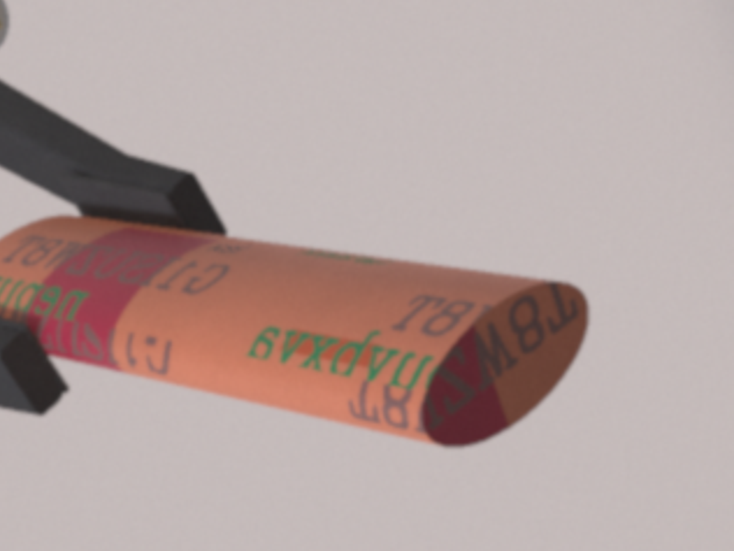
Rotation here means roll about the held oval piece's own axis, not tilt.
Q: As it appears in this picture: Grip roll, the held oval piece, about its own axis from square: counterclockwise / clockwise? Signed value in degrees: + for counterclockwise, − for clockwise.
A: -11

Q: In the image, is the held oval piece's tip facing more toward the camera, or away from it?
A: toward
